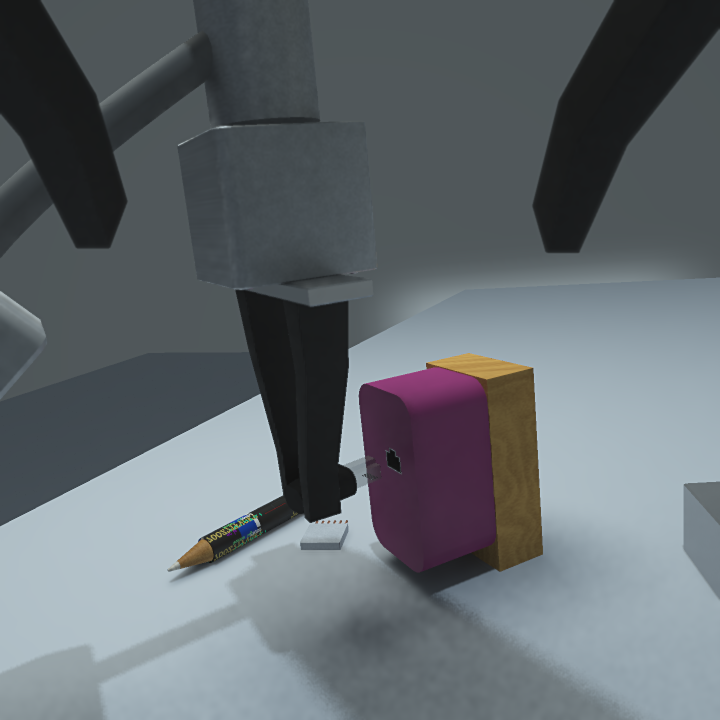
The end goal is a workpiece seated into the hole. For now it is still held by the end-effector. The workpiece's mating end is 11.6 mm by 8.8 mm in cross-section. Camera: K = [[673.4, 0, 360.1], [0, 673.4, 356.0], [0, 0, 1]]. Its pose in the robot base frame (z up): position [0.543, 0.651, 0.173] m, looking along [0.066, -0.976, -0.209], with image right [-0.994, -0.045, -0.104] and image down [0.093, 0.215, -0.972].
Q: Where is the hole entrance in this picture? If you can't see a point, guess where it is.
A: [393, 462]
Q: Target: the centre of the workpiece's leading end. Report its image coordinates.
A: [373, 468]
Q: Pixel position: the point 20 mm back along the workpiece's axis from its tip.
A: [336, 482]
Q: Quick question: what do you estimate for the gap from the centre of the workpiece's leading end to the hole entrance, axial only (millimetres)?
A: 10.6
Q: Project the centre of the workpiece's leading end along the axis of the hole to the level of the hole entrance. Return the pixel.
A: [393, 462]
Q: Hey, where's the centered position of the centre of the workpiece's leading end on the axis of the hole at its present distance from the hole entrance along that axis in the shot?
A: [373, 468]
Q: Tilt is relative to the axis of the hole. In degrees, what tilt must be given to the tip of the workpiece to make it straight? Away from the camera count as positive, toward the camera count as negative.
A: -8°
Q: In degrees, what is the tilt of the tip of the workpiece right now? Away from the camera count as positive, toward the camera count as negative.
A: +8°
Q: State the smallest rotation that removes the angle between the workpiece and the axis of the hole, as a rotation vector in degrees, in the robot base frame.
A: [0, -1, -9]
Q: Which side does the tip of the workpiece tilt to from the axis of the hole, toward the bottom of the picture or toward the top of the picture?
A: up
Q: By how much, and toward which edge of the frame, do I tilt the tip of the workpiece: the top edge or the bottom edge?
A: 5° toward the bottom edge
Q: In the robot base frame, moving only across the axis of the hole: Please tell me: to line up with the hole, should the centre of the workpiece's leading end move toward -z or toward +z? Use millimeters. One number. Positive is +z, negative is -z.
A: 0.0
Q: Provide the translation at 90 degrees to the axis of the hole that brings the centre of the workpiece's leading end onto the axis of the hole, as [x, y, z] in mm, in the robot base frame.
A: [0.0, 0.0, 0.0]
